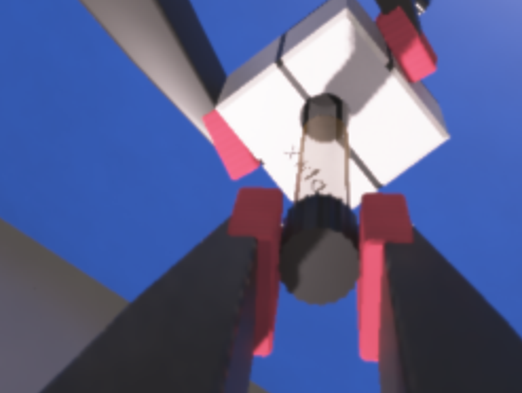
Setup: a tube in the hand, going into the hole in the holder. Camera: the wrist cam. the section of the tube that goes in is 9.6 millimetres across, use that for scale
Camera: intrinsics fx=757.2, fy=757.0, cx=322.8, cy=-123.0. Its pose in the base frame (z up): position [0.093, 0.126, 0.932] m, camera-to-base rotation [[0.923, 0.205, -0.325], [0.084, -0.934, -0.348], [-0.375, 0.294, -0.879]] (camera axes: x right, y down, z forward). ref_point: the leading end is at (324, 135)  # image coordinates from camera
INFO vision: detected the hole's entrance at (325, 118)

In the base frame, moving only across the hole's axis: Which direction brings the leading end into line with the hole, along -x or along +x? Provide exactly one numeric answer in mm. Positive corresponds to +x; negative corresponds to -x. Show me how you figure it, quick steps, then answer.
Move right ≈ -0.1 mm, along [0.93, 0.06, -0.35]
Move farther from the camera ≈ 0.0 mm, along [0.14, -0.97, 0.22]
x: -0.1 × 0.93 + 0.0 × 0.14 = -0.1 mm
So: -0.1
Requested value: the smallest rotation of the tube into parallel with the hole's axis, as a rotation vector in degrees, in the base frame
[0, 0, 0]
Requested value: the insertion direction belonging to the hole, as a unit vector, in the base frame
[-0.33, -0.25, -0.91]
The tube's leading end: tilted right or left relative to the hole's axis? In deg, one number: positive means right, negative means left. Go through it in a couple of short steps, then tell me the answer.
Leading end at (324, 135)
30 mm back along its center line: (321, 218)
If it were straight, that would be at (322, 218)
The difference has a component of 1.0 px left
At about 6.29 px/mm, that's 1.0 / 6.29 = 0.2 mm
Its tail end leans asin(0.2 / 30) = 0° that way
So: 0
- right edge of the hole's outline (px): (350, 118)
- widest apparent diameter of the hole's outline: 51 px
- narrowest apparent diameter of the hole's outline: 48 px
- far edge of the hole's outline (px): (324, 142)
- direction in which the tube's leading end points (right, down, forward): [0.02, -0.10, 0.99]
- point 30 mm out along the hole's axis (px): (322, 191)
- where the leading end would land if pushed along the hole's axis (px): (325, 118)
